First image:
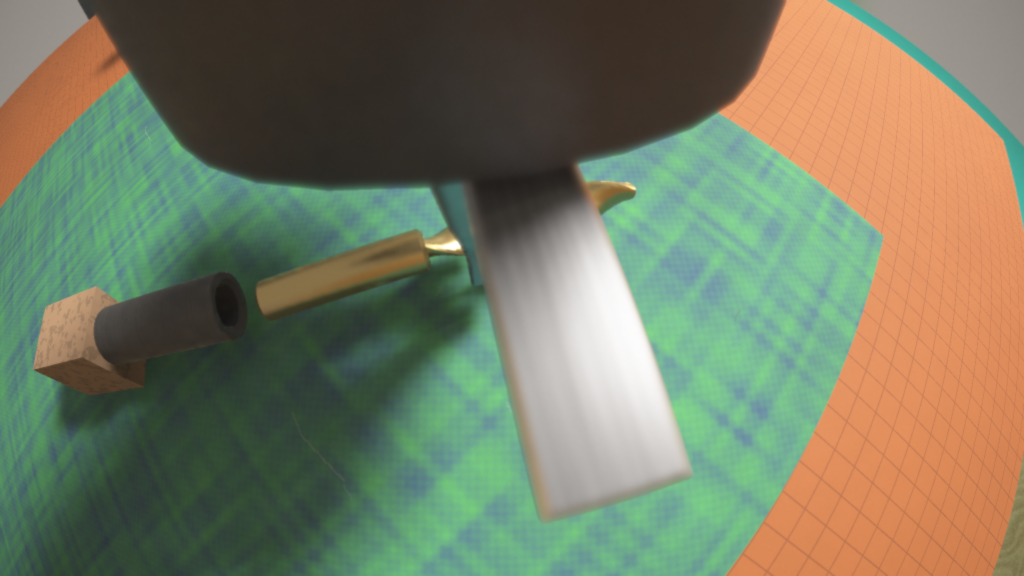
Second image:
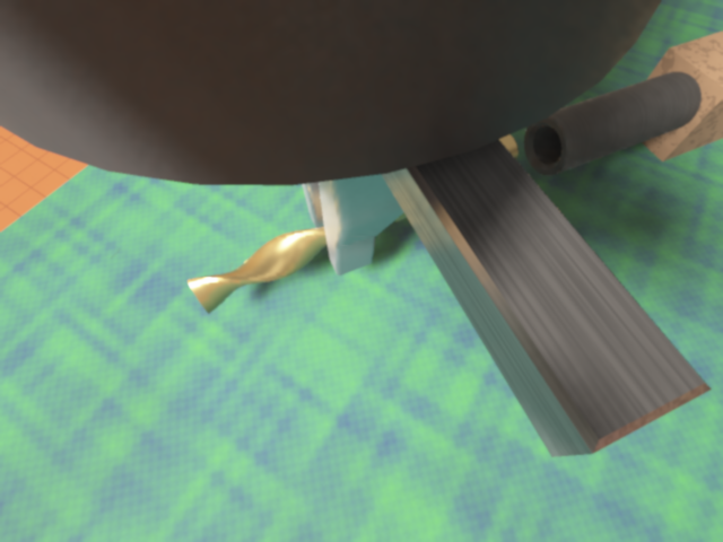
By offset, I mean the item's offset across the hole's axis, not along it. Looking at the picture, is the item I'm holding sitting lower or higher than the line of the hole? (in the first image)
lower
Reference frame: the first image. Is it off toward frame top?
No
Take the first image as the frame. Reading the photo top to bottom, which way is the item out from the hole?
Toward the bottom
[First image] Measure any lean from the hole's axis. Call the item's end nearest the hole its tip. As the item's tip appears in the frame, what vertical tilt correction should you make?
Tip tilted up
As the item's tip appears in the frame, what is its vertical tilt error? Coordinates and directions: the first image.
Tip tilted down
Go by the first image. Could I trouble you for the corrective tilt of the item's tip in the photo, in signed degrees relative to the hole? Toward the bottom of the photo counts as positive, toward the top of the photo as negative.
-4.9°
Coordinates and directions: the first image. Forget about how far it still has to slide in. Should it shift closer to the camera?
No
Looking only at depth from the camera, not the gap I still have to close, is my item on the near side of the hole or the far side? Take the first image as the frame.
It's on the near side.
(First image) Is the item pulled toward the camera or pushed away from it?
pulled
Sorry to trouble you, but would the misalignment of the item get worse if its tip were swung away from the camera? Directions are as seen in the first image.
No
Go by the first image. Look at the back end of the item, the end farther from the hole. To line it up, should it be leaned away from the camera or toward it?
Toward it
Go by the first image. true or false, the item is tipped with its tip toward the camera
true
